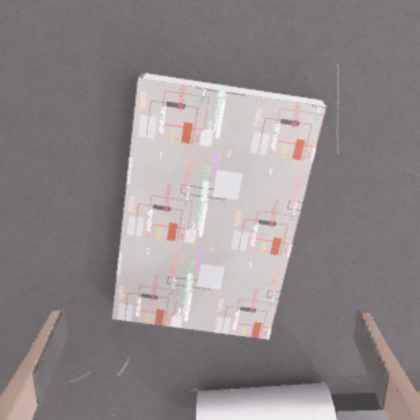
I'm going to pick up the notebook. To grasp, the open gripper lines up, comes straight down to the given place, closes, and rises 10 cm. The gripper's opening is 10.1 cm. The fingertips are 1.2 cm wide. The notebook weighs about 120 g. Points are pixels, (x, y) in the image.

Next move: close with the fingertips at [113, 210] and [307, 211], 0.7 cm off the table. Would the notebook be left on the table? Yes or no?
No
